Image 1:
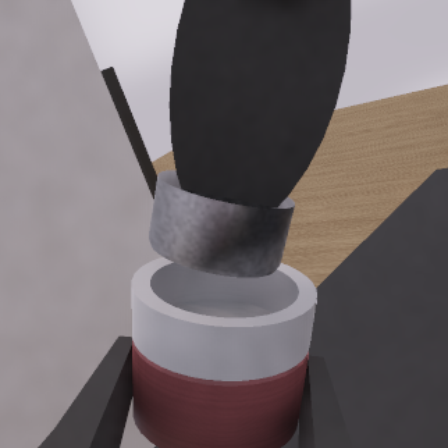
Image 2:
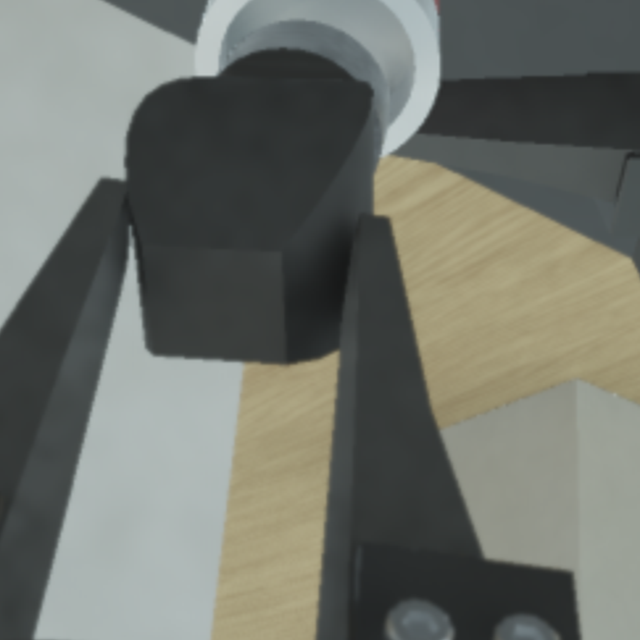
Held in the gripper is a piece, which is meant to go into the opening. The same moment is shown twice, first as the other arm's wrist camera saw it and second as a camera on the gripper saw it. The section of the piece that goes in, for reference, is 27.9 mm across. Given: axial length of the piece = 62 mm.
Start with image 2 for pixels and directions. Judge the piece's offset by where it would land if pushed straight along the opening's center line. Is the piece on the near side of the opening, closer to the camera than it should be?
No

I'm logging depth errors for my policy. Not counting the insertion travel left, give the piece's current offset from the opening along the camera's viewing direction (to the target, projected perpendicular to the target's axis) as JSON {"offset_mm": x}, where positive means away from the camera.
{"offset_mm": 2.9}

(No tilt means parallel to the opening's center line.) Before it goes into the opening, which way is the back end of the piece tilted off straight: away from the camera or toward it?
The back end is tilted 7° toward the camera.

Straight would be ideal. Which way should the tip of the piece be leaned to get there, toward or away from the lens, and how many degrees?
Toward the lens, 7°

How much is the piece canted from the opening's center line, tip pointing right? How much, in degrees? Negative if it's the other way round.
6

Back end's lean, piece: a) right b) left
b
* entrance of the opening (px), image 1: (224, 284)
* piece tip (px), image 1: (214, 254)
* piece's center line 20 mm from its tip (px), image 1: (233, 157)
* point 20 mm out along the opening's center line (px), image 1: (231, 190)
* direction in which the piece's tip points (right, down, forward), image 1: [-0.20, 0.88, 0.42]
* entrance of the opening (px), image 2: (316, 69)
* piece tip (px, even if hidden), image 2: (303, 102)
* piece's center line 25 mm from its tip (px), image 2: (274, 169)
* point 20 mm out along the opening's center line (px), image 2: (307, 135)
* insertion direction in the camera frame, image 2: [0.09, -0.61, 0.78]
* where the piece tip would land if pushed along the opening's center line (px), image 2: (305, 84)
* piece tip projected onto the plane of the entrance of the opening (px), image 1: (212, 280)

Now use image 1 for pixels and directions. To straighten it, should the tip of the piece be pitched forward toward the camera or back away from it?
The tip should be pitched back away from the camera.

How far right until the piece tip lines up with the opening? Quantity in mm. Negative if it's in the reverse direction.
2.7
